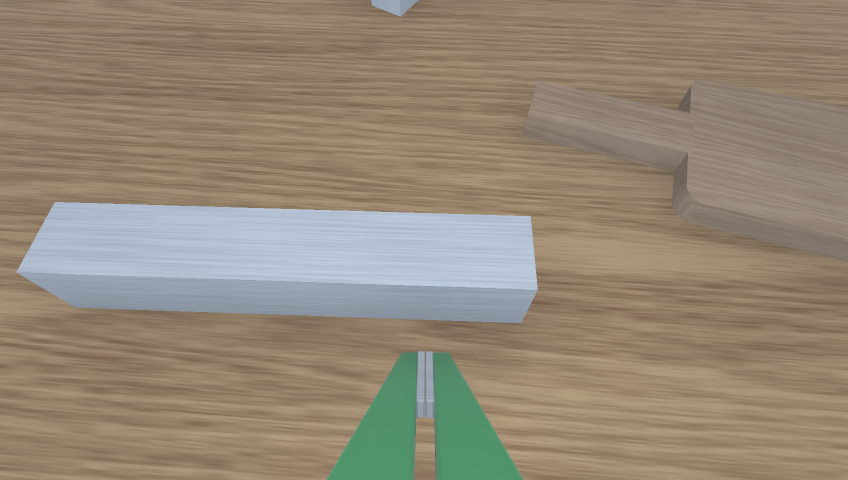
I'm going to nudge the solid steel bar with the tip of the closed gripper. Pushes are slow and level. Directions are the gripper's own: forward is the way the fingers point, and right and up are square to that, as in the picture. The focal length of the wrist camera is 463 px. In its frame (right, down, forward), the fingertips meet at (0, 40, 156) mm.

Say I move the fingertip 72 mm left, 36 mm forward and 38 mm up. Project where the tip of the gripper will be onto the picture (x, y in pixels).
(244, 227)

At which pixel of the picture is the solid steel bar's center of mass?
(293, 263)

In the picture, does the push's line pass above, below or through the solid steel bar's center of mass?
Through it

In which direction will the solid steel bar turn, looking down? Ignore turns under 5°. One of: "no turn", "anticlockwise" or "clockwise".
no turn
